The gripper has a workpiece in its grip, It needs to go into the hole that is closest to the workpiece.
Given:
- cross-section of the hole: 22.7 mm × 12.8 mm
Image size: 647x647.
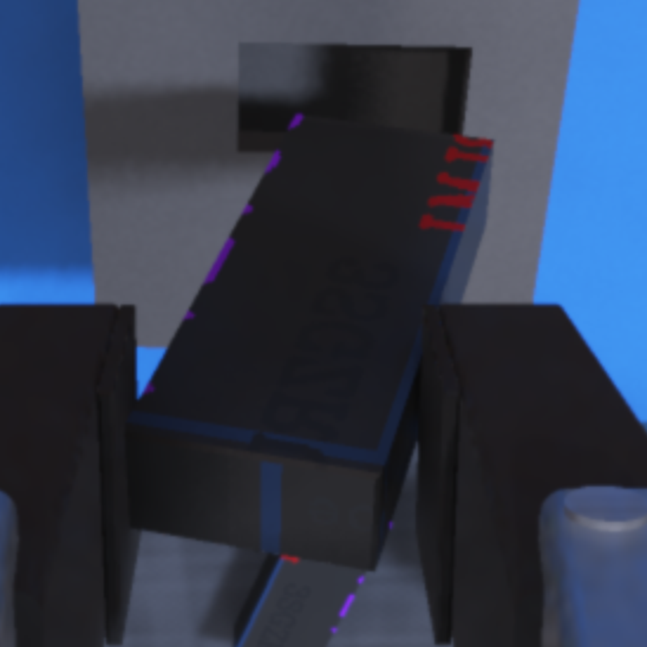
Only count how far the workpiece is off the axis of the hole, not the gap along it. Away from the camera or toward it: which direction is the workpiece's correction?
Toward the camera.
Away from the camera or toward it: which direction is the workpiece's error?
Away from the camera.
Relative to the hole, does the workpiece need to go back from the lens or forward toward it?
Forward toward the lens, 1.3 mm.
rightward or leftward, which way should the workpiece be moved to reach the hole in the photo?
leftward
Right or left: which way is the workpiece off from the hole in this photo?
It's off to the right.
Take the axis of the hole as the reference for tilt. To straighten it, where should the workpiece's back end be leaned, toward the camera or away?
It should be leaned away from the camera.
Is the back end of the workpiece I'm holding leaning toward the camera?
Yes.
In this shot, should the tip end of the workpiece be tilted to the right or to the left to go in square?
It should be tilted to the left.
